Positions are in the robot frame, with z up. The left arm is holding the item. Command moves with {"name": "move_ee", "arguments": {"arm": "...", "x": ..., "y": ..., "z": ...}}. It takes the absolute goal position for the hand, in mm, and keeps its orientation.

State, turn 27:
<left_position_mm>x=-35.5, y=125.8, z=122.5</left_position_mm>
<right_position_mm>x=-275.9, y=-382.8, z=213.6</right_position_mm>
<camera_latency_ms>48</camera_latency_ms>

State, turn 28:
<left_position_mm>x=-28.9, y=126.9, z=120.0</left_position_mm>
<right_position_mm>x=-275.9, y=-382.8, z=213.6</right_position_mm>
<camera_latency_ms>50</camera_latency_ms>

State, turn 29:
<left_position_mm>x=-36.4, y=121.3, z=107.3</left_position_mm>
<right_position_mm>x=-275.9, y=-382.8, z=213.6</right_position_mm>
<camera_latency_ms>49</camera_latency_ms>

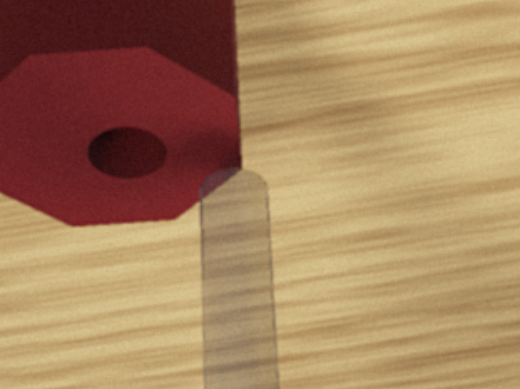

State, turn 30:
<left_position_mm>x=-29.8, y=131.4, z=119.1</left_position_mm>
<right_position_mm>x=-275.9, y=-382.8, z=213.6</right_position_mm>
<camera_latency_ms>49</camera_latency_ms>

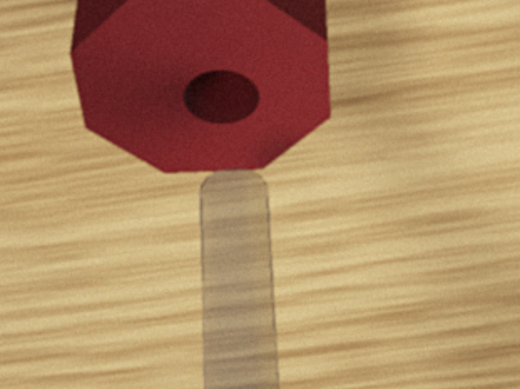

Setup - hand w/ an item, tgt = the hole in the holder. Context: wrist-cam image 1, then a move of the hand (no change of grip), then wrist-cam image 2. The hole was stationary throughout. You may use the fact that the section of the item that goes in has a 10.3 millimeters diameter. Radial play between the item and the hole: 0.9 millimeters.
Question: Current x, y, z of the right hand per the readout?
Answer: x=-275.9, y=-382.8, z=213.6

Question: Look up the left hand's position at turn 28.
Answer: x=-28.9, y=126.9, z=120.0

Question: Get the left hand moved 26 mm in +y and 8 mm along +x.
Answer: {"name": "move_ee", "arguments": {"arm": "left", "x": -21.8, "y": 157.4, "z": 119.1}}
